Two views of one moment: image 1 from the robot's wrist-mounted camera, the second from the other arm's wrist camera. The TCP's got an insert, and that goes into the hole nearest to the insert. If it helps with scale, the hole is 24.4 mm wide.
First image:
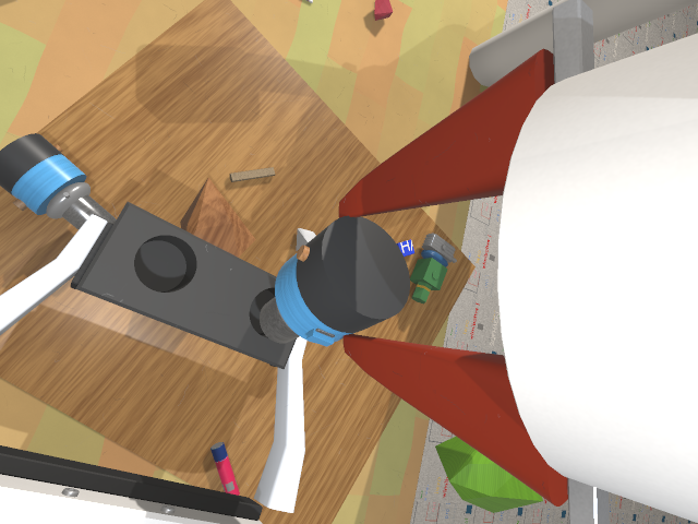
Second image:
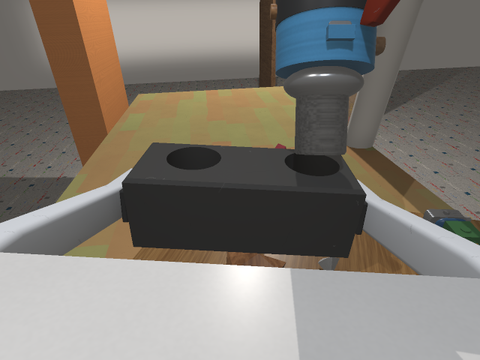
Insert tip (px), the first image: (279, 321)
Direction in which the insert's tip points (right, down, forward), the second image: [0.00, 0.99, 0.14]
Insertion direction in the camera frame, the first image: [-0.54, 0.05, 0.84]
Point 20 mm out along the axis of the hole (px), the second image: (319, 120)

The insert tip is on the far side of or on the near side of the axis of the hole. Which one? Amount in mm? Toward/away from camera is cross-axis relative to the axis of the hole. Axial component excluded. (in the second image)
3 mm to the near side

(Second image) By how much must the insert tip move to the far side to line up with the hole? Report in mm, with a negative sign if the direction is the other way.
+3
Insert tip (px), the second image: (319, 153)

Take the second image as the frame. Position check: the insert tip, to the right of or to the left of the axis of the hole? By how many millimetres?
3 mm right

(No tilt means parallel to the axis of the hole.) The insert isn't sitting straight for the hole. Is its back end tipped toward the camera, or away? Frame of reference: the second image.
Away

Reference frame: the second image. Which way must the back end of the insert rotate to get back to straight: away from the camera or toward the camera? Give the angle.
Toward the camera, 20°
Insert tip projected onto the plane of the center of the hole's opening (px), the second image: (317, 166)
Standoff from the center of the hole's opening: 6 mm
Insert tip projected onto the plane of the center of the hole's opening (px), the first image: (274, 320)
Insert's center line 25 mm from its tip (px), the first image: (306, 304)
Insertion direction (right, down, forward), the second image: [-0.04, 0.87, 0.49]
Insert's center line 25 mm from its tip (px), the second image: (322, 93)
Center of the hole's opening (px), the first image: (274, 312)
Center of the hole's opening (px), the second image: (311, 163)
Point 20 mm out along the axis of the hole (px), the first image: (291, 315)

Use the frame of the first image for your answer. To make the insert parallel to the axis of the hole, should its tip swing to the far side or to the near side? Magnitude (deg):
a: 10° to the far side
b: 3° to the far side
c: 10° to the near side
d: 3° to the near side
b

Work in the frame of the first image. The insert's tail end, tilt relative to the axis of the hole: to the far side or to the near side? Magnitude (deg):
3° to the far side
